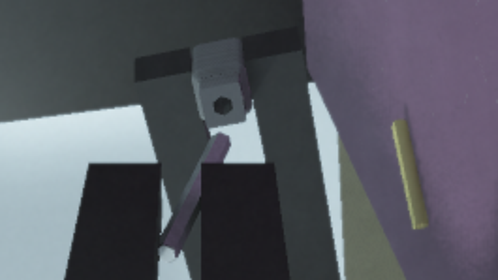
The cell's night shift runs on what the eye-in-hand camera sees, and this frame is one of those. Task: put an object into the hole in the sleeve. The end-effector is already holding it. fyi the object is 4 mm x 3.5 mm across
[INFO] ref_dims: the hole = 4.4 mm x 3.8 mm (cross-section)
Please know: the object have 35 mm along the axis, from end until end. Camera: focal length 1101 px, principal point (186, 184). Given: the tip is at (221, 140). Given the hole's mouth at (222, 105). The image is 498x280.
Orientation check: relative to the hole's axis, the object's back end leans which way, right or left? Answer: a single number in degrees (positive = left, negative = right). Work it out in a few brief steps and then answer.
Tip at (221, 140)
30 mm back along its center line: (175, 234)
If it were straight, that would be at (224, 218)
The difference has a component of 50.6 px left
At about 6.22 px/mm, that's 50.6 / 6.22 = 8.1 mm
Its back end leans asin(8.1 / 30) = 16° that way, so its tip points right
Final answer: 16
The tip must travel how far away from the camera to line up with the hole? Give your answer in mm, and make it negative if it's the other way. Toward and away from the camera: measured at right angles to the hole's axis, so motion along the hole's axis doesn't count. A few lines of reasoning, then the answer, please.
Tip at (221, 140), hole at (222, 105)
Gap along the axis ≈ 22.8 mm
Pushed straight in, it lands at (219, 93)
Its miss has a component of 12.5 px closer to the camera
Scale that way ≈ 4.57 px/mm
Offset = 12.5 / 4.57 = 2.7 mm
Final answer: 2.7
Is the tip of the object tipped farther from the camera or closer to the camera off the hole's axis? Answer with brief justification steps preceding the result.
Tip at (221, 140)
30 mm back along its center line: (175, 234)
If it were straight, that would be at (224, 218)
The difference has a component of 17.9 px farther from the camera
At about 5.44 px/mm, that's 17.9 / 5.44 = 3.3 mm
Its back end leans asin(3.3 / 30) = 6° that way, so its tip points closer to the camera
Final answer: Closer
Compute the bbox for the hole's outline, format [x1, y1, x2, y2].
[213, 96, 232, 115]
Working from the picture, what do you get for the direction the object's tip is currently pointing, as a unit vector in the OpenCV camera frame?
[0.28, -0.54, 0.79]
